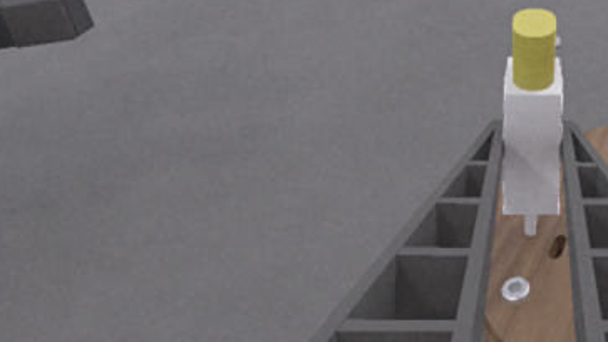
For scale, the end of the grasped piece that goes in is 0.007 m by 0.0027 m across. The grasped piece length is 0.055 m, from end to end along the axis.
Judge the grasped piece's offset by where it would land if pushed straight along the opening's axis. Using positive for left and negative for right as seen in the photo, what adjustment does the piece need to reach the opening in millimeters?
-5.7 mm
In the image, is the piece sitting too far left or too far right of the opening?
Left
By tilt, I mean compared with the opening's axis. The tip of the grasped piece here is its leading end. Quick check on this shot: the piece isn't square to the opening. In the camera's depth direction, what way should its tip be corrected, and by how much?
Toward the camera, 4.0°
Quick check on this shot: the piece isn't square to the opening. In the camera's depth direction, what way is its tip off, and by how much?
Away from the camera, 4.0°
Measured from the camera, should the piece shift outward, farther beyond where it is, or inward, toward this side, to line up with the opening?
Inward
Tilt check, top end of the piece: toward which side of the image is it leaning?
Right
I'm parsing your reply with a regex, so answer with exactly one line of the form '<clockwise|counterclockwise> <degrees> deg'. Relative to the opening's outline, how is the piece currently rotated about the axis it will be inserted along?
counterclockwise 19.6 deg
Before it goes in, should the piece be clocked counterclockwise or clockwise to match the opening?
clockwise
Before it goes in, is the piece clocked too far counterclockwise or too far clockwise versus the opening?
counterclockwise
